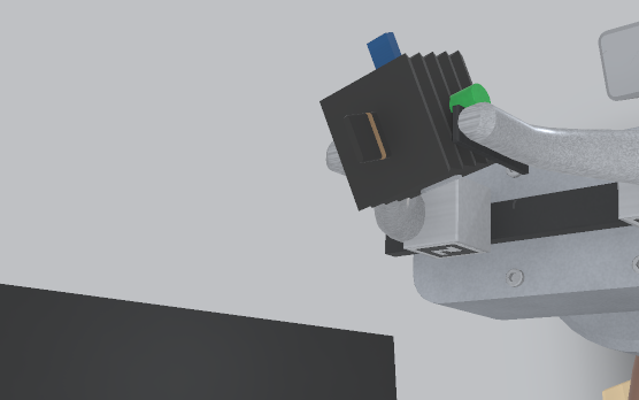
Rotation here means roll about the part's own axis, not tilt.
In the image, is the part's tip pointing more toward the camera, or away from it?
toward

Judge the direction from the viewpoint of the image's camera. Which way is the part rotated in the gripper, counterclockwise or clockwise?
counterclockwise
